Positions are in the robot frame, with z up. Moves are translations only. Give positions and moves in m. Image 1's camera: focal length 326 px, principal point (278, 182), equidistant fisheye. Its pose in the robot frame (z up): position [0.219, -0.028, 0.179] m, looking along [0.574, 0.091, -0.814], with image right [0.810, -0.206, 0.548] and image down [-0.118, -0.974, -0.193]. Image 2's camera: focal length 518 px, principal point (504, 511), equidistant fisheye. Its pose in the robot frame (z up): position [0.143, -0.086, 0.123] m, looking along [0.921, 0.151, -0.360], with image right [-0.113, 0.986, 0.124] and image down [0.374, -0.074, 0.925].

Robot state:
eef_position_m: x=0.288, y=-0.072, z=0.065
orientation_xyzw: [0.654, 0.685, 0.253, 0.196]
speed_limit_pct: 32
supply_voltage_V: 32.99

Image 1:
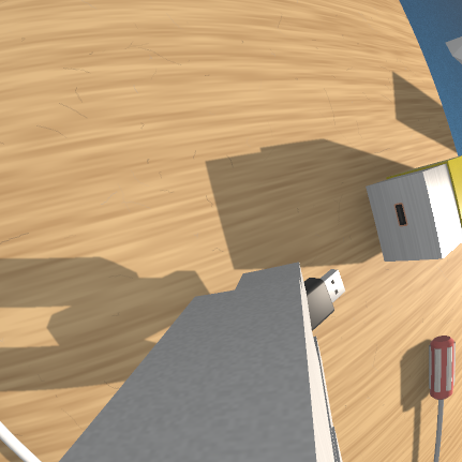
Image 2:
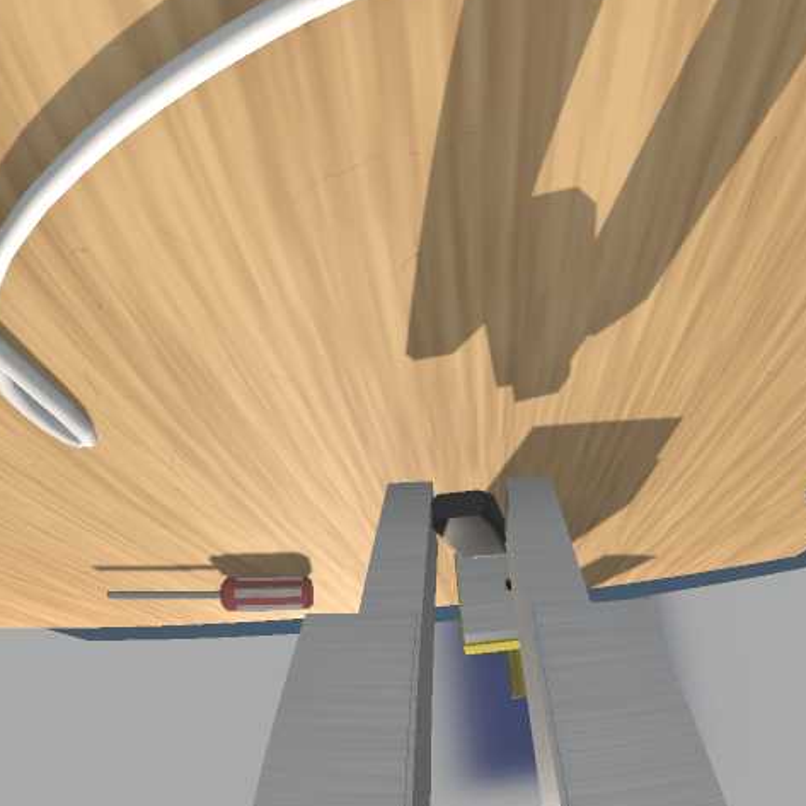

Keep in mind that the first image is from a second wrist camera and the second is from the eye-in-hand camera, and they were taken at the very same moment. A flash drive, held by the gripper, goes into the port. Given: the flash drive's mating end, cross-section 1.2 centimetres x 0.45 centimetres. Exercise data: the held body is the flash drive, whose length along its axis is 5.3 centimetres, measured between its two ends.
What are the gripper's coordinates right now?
x=0.288, y=-0.072, z=0.065
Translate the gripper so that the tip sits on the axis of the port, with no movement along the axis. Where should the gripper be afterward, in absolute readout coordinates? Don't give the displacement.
x=0.287, y=-0.056, z=0.064
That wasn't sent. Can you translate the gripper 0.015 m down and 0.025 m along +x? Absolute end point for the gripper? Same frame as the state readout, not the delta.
x=0.313, y=-0.072, z=0.050
